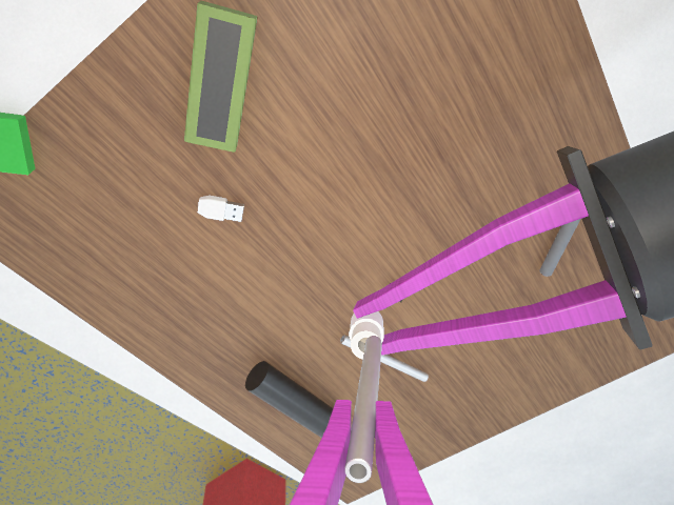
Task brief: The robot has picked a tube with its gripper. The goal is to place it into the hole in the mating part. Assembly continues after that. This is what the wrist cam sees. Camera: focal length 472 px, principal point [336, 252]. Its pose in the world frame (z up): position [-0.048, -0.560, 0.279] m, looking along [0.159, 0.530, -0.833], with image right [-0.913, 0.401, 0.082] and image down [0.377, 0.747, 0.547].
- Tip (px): [373, 343]
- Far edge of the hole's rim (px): [365, 352]
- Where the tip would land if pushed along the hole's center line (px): [373, 335]
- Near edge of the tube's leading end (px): [374, 335]

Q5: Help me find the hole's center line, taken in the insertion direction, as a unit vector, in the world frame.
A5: [0.00, 0.38, -0.92]
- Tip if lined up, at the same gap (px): [365, 353]

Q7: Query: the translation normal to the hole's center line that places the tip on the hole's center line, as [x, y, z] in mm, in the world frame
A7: [5.7, 3.1, 1.3]

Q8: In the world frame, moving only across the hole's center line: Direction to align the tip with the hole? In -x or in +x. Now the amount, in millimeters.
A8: +x, 5.7 mm

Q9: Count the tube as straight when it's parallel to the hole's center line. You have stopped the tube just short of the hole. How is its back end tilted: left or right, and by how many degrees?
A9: Left, 3°

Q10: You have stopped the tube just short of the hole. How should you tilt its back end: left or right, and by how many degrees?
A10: Right, 3°
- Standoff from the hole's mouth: 9.4 mm
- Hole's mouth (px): [366, 345]

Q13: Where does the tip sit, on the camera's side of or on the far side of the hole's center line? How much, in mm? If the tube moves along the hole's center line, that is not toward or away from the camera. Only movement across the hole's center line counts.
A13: Camera's side, 5.4 mm
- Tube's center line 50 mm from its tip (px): [367, 395]

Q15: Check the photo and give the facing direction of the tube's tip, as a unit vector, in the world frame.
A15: [-0.04, 0.40, -0.91]

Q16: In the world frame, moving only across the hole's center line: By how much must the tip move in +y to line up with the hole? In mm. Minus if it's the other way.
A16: 3.1
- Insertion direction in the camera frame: [0.08, -0.22, 0.97]
